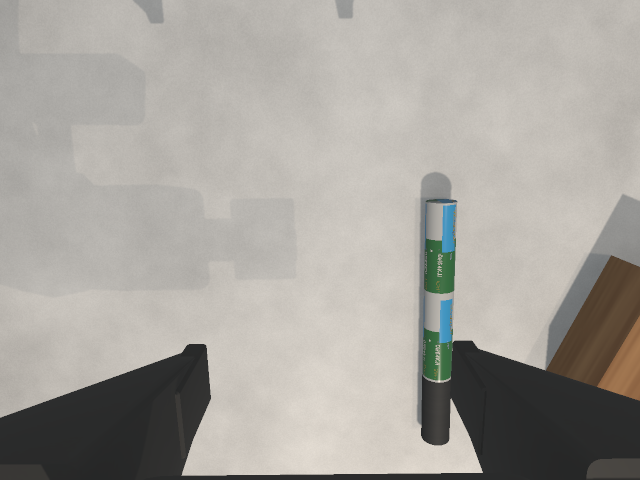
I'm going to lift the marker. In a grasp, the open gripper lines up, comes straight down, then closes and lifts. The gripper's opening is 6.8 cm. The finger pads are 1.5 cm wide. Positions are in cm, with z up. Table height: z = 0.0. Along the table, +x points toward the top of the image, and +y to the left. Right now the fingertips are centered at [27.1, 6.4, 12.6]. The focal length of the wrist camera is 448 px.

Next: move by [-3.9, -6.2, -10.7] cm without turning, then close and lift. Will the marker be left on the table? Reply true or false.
true
